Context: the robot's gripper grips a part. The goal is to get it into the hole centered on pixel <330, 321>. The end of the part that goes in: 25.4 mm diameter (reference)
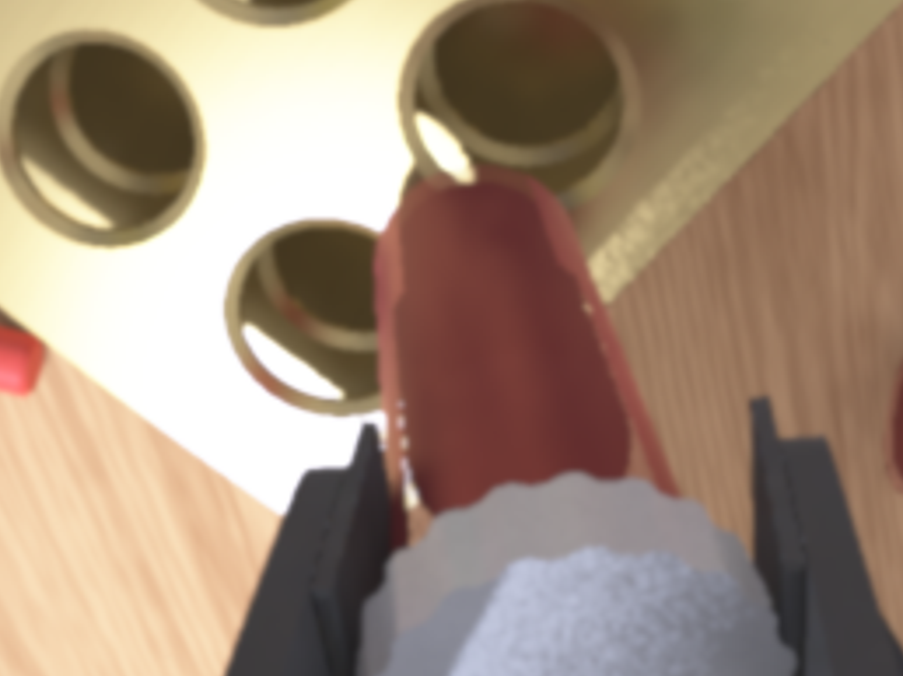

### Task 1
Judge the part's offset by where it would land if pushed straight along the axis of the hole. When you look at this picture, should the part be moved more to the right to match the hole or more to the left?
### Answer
left
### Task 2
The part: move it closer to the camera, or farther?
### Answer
Farther
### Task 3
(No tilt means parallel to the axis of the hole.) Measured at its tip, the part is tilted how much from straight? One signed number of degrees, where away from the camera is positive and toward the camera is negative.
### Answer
+3.4°
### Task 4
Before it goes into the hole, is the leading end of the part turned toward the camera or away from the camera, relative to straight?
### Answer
away
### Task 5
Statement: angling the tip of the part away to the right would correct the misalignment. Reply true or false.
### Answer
true
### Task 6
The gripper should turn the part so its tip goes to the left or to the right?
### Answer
So the tip goes to the right.
